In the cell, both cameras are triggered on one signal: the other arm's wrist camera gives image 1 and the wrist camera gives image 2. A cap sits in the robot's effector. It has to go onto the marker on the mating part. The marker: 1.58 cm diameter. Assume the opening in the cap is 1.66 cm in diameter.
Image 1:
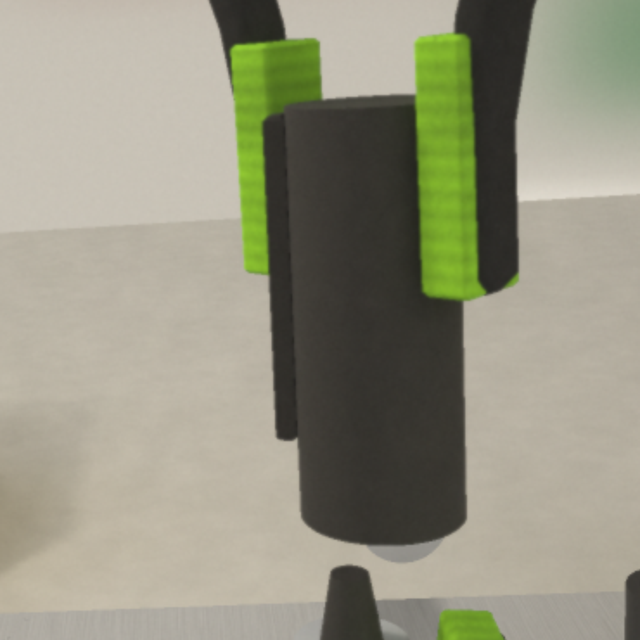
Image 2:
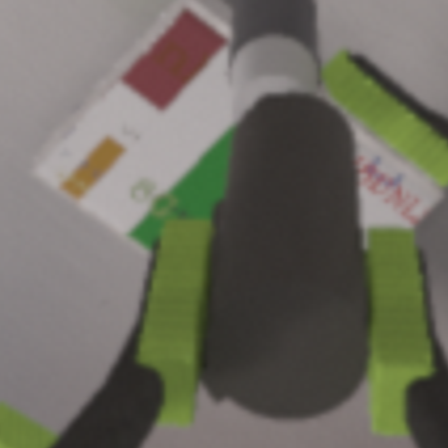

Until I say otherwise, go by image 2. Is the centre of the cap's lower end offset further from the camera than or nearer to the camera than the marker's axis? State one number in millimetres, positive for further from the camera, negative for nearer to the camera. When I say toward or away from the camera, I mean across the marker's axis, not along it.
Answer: -2.8
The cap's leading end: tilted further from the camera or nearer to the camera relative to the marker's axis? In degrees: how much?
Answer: Further, 2°
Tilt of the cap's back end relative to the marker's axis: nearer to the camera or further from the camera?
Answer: Nearer
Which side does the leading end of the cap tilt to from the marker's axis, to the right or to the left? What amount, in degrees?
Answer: Right, 2°
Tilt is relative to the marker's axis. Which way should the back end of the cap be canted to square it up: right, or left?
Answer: It should be canted right.
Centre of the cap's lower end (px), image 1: (382, 515)
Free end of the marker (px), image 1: (349, 573)
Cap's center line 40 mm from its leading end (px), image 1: (373, 187)
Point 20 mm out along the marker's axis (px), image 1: (344, 418)
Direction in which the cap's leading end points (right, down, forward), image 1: [0.07, 0.98, 0.18]
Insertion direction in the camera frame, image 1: [0.08, 0.97, 0.22]
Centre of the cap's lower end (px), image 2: (293, 148)
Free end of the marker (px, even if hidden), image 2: (274, 140)
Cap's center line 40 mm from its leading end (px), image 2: (289, 301)
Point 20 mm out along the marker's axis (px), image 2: (273, 208)
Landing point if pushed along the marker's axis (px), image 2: (292, 124)
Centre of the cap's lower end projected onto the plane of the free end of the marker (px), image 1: (384, 572)
